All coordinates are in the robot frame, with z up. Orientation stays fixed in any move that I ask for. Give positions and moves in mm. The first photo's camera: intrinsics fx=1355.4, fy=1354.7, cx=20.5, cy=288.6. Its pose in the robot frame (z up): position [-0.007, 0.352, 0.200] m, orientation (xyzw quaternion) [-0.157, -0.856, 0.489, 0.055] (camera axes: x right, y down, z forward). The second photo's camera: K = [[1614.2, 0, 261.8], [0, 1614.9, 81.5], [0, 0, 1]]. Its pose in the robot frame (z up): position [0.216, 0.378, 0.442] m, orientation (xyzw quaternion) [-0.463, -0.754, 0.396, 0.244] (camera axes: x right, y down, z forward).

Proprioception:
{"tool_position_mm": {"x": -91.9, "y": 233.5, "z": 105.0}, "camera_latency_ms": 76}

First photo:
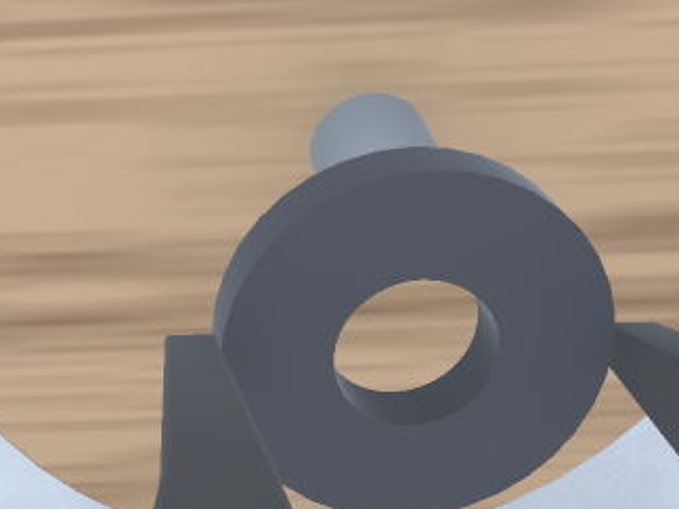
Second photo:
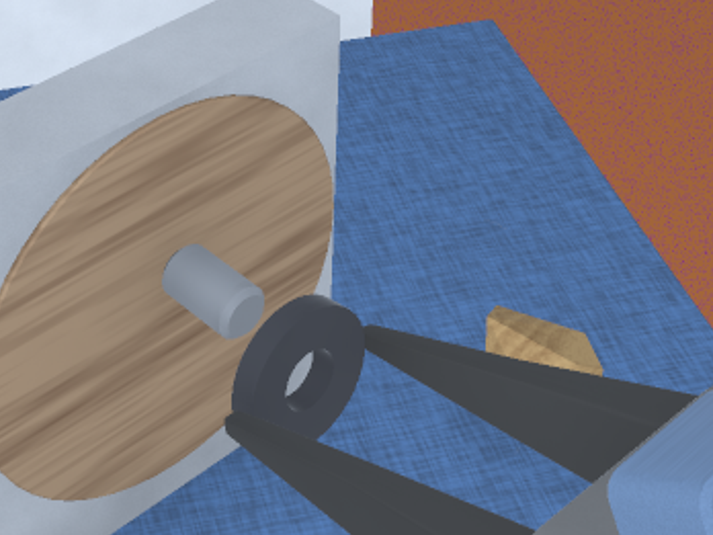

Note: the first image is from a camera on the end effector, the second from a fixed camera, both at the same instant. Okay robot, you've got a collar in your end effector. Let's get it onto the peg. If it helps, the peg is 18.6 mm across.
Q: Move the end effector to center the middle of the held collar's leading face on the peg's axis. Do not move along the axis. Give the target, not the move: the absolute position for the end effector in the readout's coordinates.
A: {"x": -98.3, "y": 235.9, "z": 103.0}
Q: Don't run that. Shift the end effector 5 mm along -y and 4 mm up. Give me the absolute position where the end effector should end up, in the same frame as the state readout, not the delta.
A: {"x": -91.9, "y": 228.5, "z": 109.0}
